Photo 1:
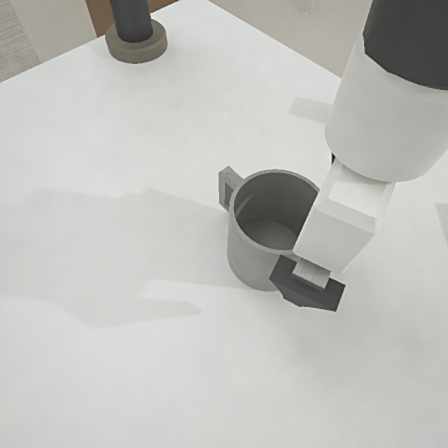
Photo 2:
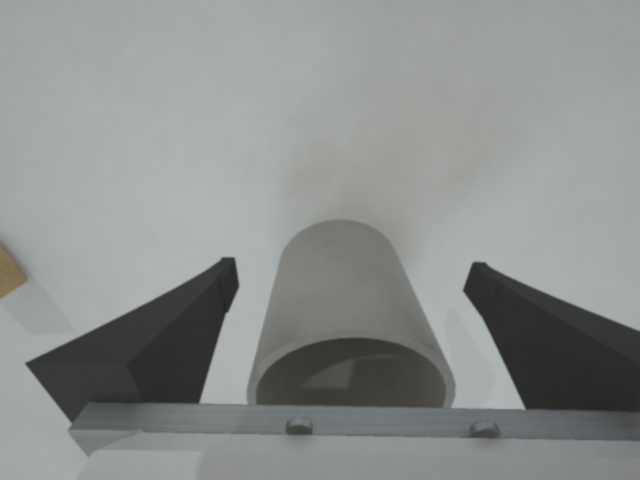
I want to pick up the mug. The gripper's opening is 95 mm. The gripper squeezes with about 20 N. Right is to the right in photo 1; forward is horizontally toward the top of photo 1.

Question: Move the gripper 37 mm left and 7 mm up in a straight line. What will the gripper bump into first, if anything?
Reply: The mug
